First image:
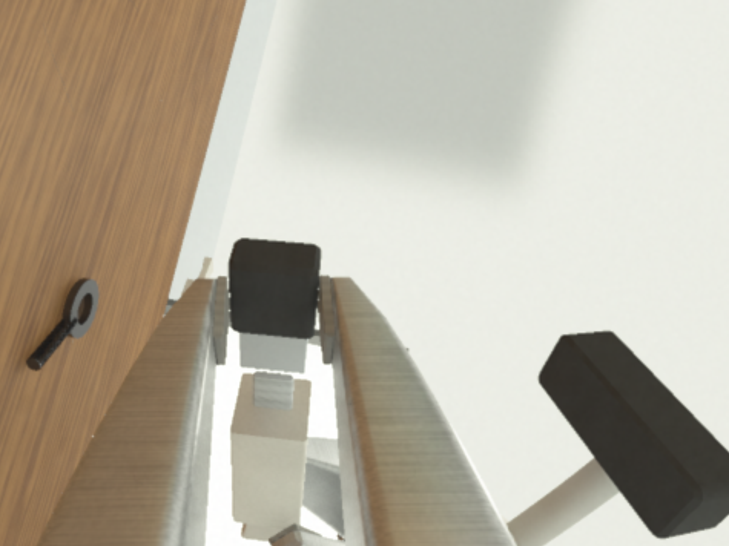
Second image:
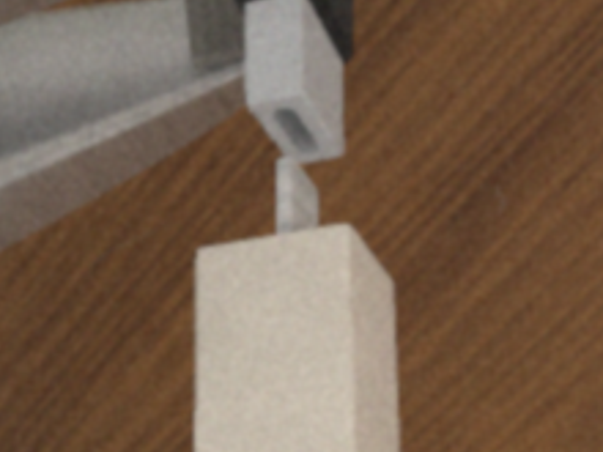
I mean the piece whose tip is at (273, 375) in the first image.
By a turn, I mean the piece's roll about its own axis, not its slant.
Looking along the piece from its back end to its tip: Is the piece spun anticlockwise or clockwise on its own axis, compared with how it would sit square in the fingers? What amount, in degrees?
anticlockwise, 21°

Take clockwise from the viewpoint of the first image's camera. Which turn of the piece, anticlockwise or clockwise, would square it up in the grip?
anticlockwise

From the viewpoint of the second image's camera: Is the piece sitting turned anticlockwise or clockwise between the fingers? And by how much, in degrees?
anticlockwise, 21°

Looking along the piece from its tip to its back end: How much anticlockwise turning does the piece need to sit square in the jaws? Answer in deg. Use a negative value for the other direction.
+21
